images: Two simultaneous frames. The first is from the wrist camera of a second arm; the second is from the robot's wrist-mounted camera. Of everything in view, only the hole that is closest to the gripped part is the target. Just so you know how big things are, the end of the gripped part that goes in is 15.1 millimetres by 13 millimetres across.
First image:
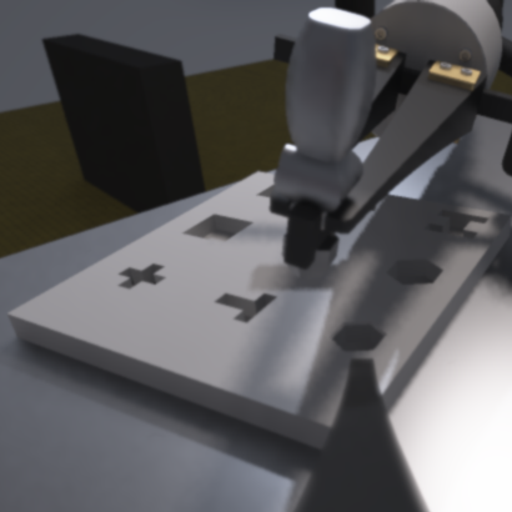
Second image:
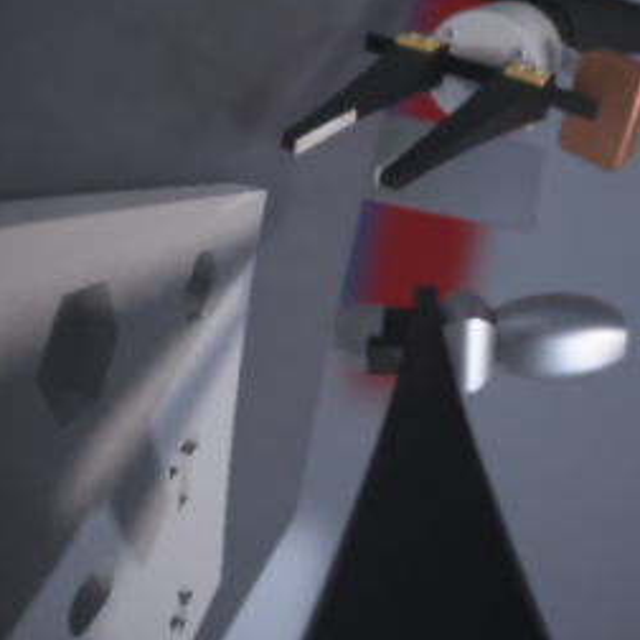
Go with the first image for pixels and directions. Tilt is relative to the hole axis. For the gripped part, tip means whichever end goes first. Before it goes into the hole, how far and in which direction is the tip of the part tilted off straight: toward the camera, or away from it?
6° away from the camera

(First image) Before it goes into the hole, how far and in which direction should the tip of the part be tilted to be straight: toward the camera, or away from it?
6° toward the camera

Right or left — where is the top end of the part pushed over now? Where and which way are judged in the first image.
It is pushed over to the right.

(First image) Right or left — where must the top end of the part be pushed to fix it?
It must be pushed to the left.

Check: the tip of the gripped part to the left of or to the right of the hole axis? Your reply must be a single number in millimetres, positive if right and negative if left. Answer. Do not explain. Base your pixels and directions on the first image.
-13.6

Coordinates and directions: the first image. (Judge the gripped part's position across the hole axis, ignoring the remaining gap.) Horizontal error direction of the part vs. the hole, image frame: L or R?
L

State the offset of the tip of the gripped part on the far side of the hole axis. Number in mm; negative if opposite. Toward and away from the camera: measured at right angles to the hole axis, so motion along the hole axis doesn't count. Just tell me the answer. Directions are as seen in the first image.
-7.1
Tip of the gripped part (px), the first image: [307, 269]
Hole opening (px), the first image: [358, 335]
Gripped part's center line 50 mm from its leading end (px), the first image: [331, 84]
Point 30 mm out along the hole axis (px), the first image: [355, 249]
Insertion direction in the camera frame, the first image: [0.02, 0.81, 0.58]
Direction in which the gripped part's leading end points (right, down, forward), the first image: [-0.16, 0.75, 0.64]
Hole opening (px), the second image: [201, 287]
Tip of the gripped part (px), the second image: [337, 338]
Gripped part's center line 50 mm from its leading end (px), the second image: [560, 336]
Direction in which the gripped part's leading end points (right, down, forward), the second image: [-1.00, 0.00, 0.00]
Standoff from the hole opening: 28.4 mm
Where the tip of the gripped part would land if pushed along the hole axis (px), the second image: [218, 309]
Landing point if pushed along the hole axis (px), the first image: [314, 352]
